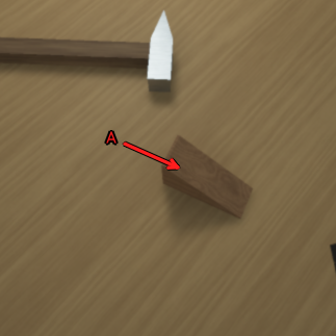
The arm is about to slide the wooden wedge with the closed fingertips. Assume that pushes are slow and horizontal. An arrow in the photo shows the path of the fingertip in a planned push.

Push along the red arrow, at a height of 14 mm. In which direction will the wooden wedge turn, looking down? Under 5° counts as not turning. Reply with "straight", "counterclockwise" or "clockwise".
straight
